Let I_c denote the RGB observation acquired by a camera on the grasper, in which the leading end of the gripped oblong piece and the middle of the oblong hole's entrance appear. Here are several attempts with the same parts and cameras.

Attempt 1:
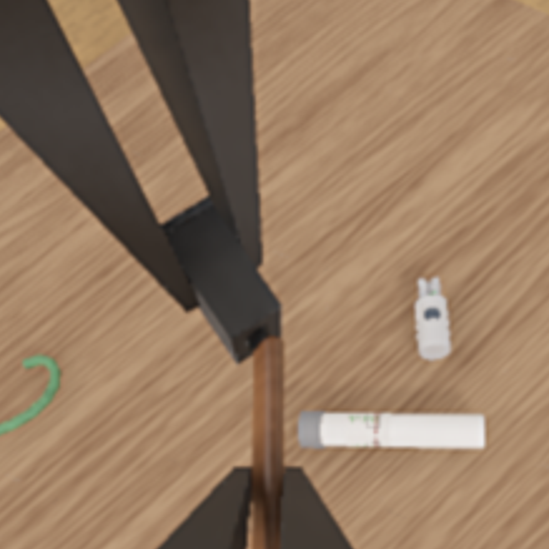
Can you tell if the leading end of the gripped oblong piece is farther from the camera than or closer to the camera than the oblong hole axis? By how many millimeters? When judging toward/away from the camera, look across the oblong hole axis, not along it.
5.3 mm closer
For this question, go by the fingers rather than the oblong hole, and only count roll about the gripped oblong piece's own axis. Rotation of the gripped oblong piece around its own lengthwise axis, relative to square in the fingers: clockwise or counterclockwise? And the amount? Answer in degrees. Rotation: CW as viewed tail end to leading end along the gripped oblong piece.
19 degrees clockwise
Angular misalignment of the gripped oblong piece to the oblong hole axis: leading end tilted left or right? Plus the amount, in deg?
33 degrees right
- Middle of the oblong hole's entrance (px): (258, 338)

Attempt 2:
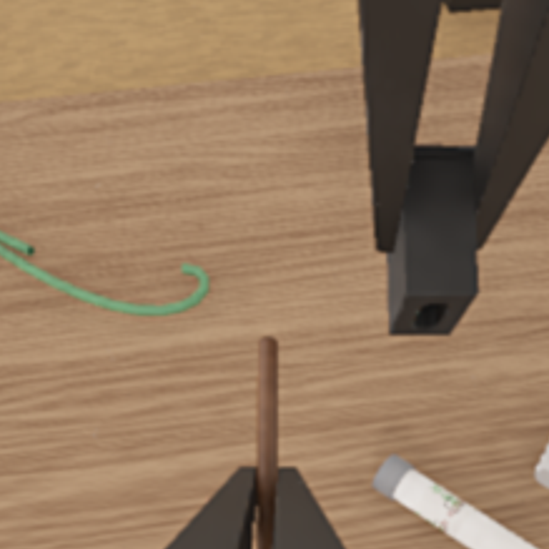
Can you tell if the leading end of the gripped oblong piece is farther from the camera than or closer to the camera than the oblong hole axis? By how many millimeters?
11.3 mm farther
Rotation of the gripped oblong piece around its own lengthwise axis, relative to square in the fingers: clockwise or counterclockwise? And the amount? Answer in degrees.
2 degrees clockwise
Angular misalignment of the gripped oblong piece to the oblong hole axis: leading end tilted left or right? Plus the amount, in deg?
0 degrees
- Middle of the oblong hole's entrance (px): (430, 317)
